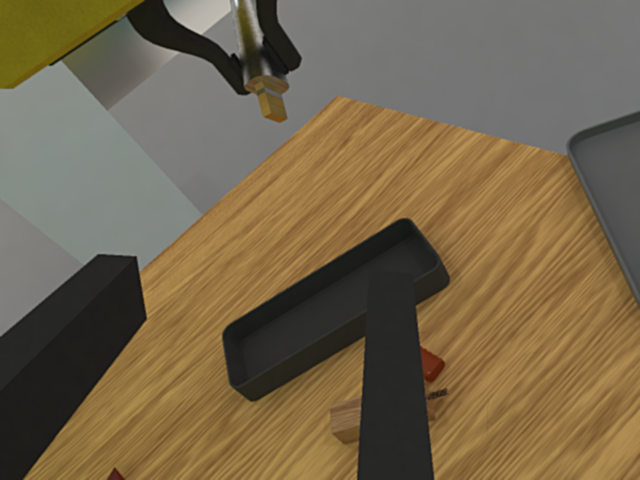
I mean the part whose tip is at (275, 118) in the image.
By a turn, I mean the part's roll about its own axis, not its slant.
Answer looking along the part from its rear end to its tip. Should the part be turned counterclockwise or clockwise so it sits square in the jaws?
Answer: counterclockwise
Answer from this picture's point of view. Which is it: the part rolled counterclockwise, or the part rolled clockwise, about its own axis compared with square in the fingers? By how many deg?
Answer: 7° counterclockwise
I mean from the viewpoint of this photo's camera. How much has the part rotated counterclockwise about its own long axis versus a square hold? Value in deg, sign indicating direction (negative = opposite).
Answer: 7
